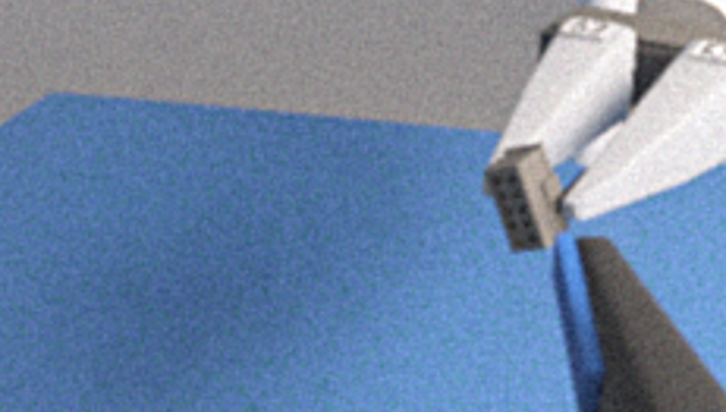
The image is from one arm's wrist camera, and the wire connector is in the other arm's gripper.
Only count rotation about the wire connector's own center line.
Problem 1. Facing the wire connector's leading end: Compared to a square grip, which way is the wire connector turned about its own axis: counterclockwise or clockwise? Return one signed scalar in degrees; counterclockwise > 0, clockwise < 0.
23

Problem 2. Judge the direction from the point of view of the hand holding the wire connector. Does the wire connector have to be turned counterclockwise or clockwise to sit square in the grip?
counterclockwise
